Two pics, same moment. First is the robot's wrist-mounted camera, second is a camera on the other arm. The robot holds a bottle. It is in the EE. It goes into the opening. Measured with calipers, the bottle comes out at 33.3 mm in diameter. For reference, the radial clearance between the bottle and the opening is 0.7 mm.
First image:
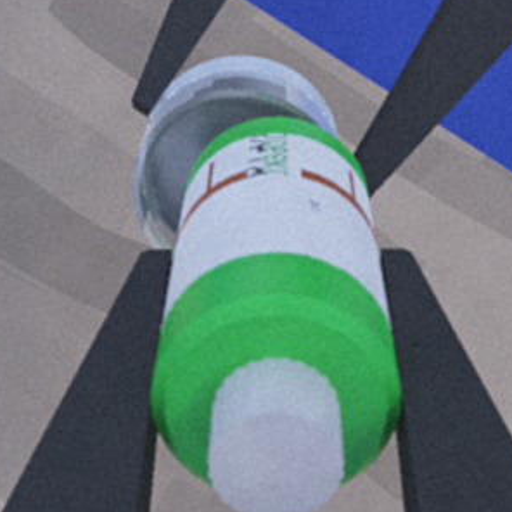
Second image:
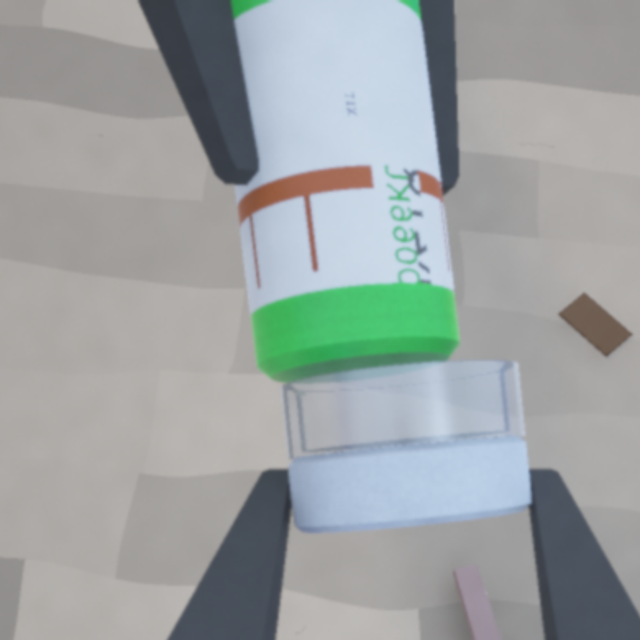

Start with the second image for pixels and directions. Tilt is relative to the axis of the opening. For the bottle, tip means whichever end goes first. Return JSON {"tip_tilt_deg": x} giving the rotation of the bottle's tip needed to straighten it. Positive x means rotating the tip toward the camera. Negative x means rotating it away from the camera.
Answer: {"tip_tilt_deg": -2}
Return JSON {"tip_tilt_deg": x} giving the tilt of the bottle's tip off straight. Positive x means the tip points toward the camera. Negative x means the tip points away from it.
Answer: {"tip_tilt_deg": 2}
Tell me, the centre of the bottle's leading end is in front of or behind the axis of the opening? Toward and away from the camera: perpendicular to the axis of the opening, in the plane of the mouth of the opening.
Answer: in front
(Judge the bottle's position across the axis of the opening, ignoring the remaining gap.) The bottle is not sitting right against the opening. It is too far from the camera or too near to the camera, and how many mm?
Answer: Too near to the camera, by 3 mm.
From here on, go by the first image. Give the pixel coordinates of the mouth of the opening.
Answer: (238, 192)
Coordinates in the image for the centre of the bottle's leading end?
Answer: (276, 198)
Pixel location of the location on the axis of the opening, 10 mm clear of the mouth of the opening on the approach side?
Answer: (236, 213)
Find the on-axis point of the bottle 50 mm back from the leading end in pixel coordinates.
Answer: (276, 340)
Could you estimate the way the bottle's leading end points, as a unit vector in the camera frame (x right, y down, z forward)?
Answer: [0.00, -0.45, 0.89]
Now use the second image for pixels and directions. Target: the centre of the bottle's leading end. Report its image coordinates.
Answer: (360, 368)
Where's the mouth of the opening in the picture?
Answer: (399, 376)
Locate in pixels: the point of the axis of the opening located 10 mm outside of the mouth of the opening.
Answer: (393, 316)
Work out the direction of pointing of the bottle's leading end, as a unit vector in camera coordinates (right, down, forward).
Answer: [0.12, 0.99, -0.02]
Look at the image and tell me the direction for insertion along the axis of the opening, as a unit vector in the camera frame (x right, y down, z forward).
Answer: [0.10, 0.99, 0.02]
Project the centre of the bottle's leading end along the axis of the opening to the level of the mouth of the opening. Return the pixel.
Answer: (361, 378)
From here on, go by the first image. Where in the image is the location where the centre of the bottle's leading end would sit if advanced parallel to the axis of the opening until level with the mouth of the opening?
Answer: (276, 194)
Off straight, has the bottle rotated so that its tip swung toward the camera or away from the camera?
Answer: Toward the camera
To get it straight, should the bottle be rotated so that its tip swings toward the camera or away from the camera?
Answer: Away from the camera
